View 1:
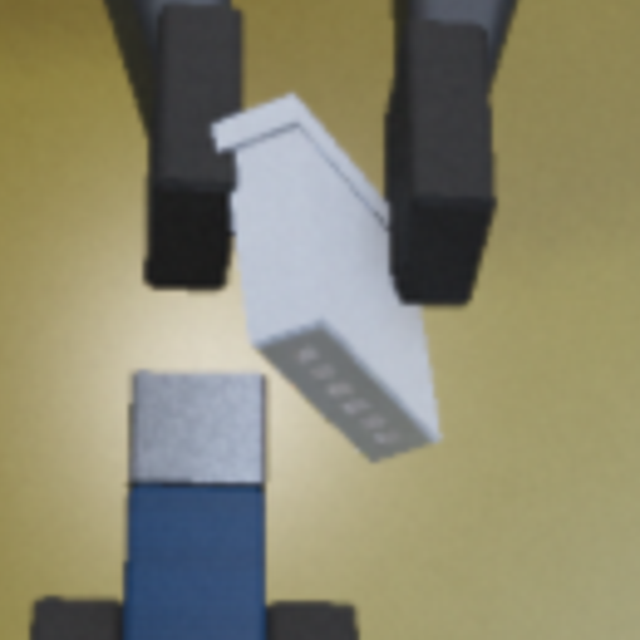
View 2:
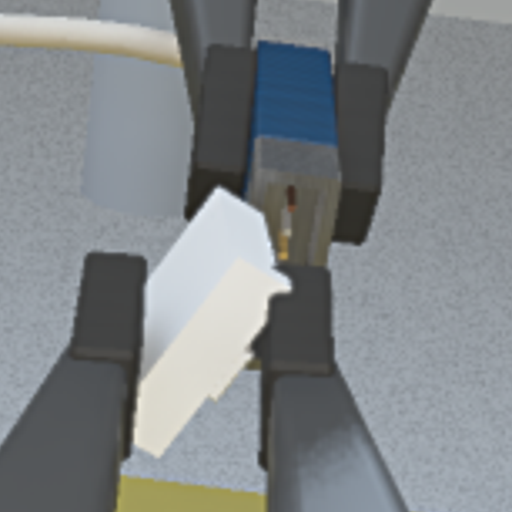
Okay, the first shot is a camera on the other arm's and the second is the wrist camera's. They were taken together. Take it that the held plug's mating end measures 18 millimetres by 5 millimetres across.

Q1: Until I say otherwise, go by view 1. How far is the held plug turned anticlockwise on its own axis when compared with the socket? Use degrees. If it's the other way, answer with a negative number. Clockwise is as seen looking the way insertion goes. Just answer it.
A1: -28
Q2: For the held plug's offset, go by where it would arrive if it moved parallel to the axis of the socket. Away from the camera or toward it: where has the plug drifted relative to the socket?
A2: Toward it
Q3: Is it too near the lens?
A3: Yes
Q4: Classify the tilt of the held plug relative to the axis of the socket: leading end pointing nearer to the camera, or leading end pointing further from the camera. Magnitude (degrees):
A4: further, 1 degree
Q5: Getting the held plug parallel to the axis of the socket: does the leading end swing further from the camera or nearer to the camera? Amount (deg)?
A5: nearer, 1 degree
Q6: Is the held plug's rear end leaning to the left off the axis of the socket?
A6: yes
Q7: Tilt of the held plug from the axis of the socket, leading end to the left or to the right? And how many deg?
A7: right, 6 degrees
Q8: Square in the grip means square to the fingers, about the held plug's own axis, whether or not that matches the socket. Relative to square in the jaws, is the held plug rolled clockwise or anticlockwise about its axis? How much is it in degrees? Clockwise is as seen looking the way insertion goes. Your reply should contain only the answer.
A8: clockwise, 32 degrees
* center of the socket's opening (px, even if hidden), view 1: (197, 461)
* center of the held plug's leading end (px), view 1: (348, 397)
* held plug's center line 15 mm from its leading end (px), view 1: (321, 197)
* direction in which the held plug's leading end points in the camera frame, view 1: [0.09, 0.89, -0.45]
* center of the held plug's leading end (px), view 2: (183, 274)
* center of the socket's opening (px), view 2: (281, 275)
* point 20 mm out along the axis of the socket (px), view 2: (283, 382)
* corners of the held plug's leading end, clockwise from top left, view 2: (217, 185), (262, 212), (150, 359), (106, 333)
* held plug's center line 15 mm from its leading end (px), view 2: (196, 353)
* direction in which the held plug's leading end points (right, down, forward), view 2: [-0.06, -0.44, 0.90]
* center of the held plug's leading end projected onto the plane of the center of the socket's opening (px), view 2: (184, 253)
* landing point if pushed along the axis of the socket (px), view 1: (349, 456)
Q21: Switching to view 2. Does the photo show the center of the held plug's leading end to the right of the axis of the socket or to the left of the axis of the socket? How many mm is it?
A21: left, 9.2 mm
